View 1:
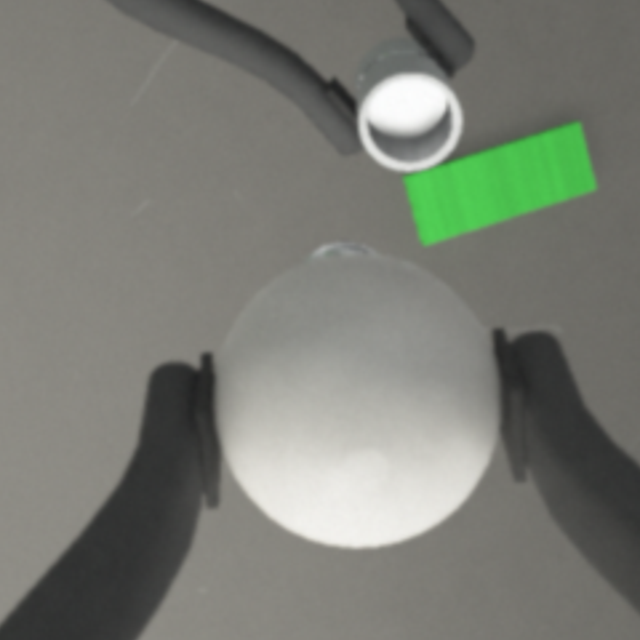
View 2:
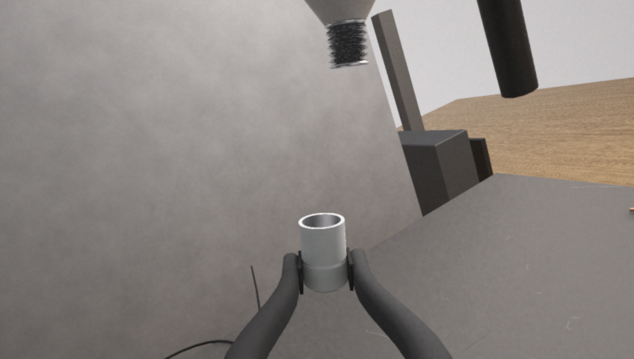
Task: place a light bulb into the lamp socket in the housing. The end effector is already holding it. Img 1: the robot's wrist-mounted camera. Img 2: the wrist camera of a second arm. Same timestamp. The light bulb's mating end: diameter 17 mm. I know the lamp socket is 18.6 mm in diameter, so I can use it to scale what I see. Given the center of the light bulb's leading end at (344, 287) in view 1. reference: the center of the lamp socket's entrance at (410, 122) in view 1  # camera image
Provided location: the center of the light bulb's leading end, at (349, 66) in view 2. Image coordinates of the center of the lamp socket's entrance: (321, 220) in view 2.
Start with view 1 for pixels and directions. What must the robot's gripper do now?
Tilt the light bulb's tail end 3° away from the camera, pivoting on its leading end. Shift the light bulb 16 mm right and 4 mm toward the camera. Then push it straight in.
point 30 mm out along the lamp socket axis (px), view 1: (421, 171)
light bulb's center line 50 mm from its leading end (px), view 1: (361, 434)
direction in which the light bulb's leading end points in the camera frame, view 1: [-0.02, -0.25, 0.97]
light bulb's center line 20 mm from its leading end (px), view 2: (344, 14)
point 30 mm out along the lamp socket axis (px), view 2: (316, 157)
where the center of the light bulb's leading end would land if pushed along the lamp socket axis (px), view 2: (356, 221)
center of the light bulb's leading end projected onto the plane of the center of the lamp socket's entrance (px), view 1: (336, 151)
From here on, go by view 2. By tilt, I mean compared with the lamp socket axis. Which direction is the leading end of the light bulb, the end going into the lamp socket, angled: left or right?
right
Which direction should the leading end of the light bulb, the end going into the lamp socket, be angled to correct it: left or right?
left
